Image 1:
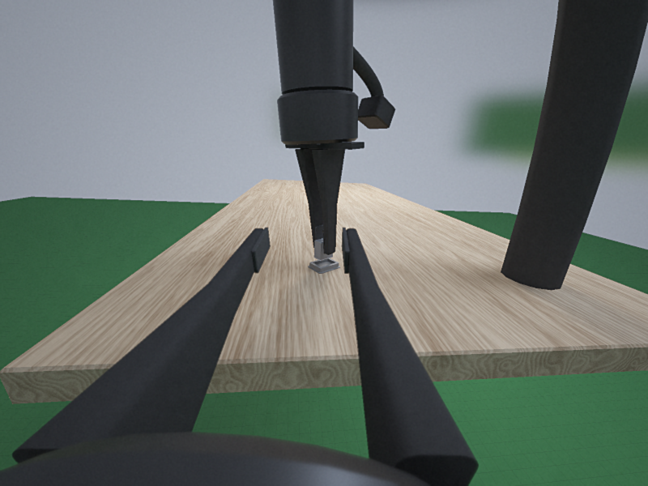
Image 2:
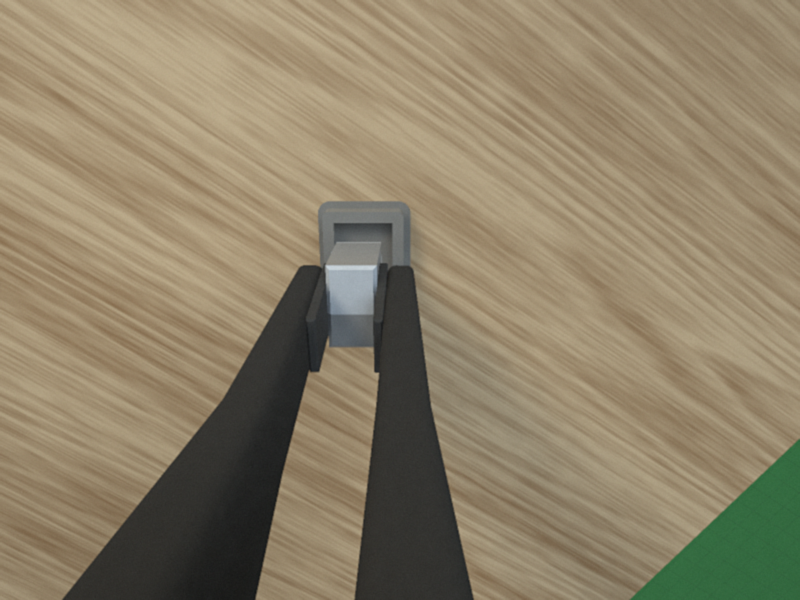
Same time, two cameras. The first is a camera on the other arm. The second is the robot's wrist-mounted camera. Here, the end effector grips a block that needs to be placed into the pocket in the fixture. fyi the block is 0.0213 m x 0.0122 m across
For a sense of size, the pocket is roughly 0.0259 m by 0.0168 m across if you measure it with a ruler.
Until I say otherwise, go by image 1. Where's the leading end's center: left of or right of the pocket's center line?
Left

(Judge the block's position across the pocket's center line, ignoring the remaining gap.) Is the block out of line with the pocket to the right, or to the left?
left

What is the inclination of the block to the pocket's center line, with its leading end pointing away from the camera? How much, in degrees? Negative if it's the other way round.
0.0

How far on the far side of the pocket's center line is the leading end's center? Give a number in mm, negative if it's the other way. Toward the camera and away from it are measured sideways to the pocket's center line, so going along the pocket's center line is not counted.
-0.6

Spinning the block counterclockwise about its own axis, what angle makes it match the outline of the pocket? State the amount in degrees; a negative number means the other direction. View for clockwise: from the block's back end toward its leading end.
0.0

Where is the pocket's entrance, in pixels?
(324, 262)

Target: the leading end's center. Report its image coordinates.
(323, 257)

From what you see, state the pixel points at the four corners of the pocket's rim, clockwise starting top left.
(312, 262), (327, 258), (336, 262), (320, 267)

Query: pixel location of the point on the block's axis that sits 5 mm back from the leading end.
(323, 254)

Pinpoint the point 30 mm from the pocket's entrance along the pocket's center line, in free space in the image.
(325, 240)

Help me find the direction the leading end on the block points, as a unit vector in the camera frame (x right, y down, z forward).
[-0.05, 0.94, 0.32]

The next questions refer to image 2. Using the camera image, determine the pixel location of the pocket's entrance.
(363, 266)

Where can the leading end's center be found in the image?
(359, 278)

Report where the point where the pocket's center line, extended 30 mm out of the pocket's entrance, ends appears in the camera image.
(354, 301)

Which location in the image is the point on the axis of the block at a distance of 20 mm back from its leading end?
(353, 302)

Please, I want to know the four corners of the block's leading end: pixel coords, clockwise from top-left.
(340, 244), (378, 244), (378, 311), (342, 311)

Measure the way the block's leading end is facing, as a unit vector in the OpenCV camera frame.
[0.01, -0.33, 0.94]

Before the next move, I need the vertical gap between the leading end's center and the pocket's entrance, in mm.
6.6 mm

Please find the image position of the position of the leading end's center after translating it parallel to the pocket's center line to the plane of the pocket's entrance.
(361, 271)

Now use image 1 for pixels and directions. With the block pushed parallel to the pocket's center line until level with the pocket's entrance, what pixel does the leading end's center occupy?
(323, 262)
